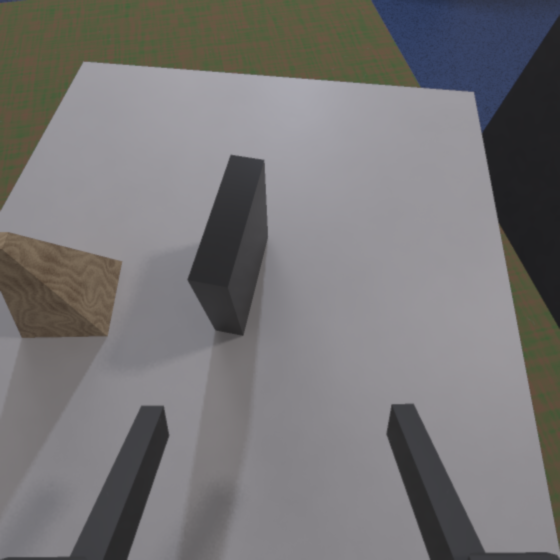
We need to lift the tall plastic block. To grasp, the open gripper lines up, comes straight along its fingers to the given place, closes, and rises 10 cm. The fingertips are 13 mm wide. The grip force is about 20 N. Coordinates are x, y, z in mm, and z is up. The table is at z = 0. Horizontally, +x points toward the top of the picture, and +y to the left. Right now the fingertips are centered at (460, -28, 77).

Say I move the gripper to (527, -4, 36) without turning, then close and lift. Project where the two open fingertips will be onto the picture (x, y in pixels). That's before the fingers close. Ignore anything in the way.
(163, 282) and (301, 282)

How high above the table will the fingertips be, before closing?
36 mm

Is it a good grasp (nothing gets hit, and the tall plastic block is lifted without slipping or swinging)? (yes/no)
yes

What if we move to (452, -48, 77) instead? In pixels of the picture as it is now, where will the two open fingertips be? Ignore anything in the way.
(229, 443) and (455, 442)

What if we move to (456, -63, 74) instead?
(278, 432) and (495, 430)
